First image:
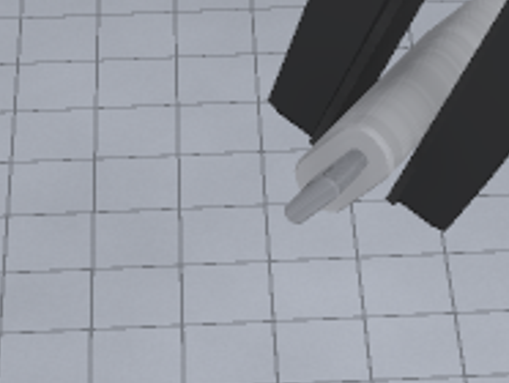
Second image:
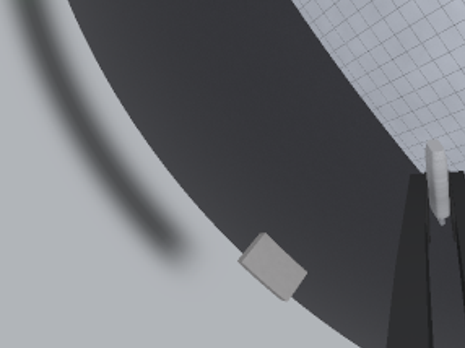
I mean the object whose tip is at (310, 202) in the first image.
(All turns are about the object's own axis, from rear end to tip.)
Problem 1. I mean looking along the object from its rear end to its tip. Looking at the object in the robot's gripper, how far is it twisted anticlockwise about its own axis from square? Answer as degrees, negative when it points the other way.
+18
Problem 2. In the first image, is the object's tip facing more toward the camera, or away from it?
toward
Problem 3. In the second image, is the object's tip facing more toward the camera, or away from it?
away
